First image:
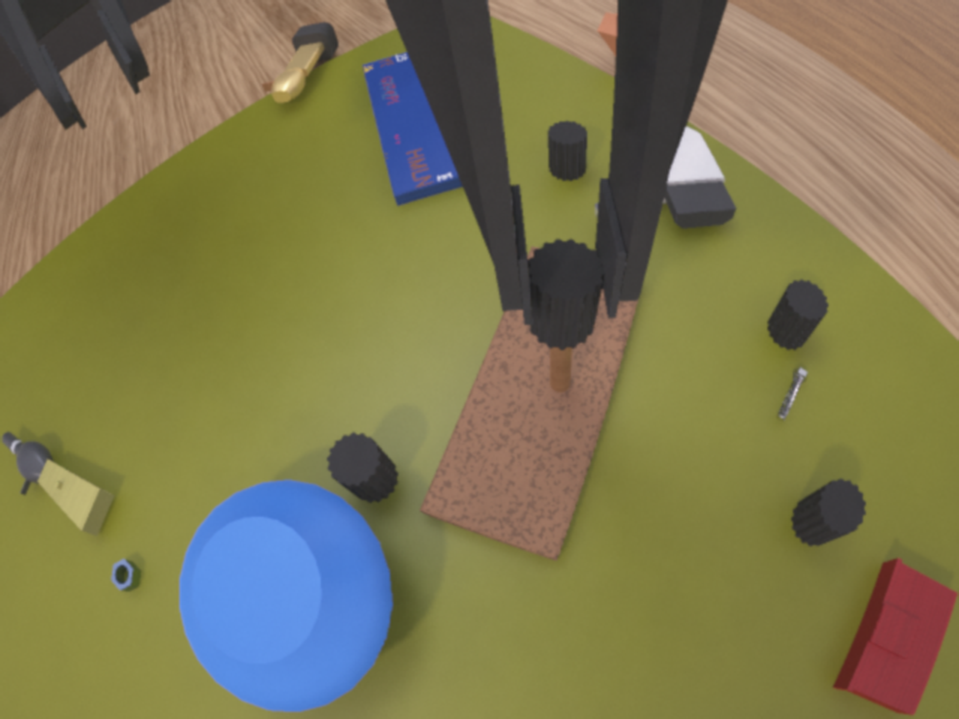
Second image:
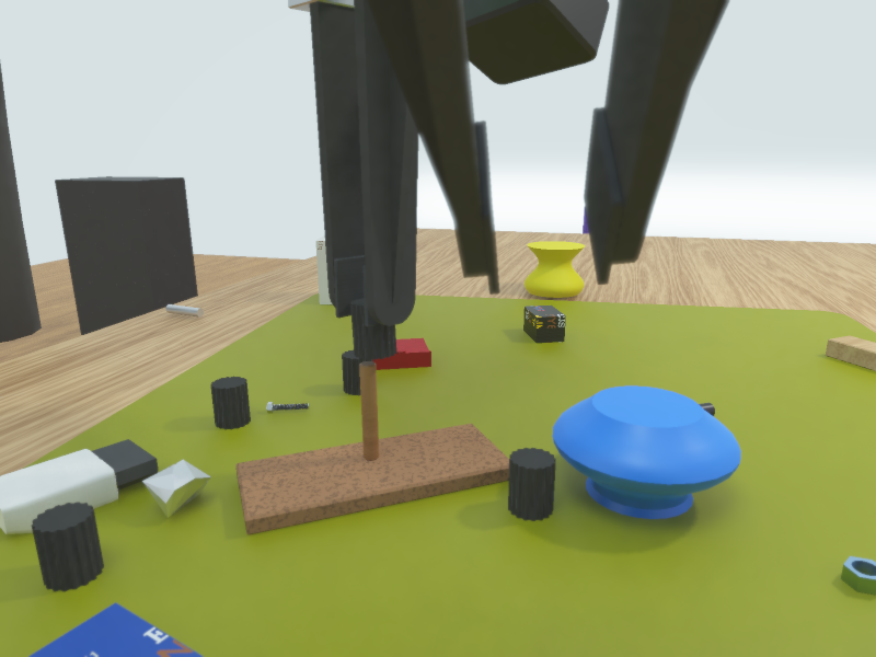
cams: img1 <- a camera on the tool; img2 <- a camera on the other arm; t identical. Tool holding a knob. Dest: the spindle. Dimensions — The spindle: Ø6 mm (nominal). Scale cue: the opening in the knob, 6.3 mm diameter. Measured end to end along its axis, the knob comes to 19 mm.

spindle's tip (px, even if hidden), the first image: (561, 315)
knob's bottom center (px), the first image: (561, 320)
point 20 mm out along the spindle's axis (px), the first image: (562, 262)
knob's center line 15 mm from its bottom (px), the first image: (565, 281)
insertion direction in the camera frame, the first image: [0.12, 0.47, 0.88]
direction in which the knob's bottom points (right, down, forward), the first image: [0.08, 0.47, 0.88]
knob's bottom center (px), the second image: (375, 353)
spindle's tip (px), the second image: (367, 363)
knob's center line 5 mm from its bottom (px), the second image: (374, 340)
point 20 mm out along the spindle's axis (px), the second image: (365, 309)
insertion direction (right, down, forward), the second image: [0.00, 0.96, 0.28]
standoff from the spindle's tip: 3 mm
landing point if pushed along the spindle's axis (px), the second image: (375, 361)
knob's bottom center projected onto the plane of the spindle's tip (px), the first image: (561, 327)

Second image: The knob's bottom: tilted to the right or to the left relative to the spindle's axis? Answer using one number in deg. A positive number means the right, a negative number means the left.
2

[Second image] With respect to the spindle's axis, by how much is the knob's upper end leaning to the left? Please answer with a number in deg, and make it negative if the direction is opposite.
2

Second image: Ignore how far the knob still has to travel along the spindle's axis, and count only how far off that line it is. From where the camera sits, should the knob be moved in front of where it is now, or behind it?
in front

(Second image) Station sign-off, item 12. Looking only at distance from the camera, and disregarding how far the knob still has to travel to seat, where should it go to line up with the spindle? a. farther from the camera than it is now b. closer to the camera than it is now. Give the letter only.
b
